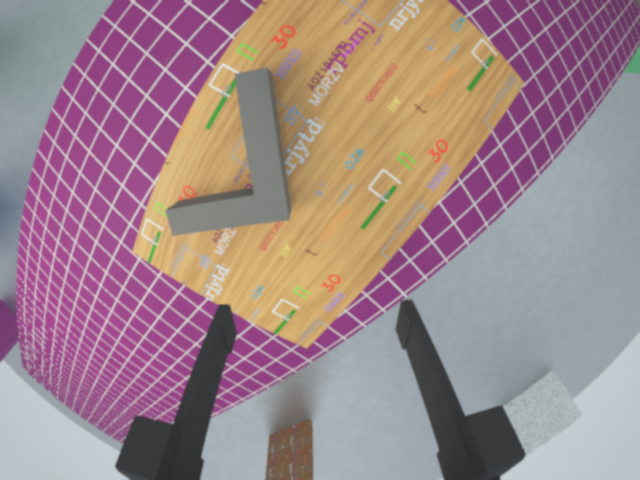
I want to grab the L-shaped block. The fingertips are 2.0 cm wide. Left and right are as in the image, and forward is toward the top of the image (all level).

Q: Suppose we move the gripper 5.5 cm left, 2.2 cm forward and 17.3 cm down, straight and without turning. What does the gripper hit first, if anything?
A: The L-shaped block
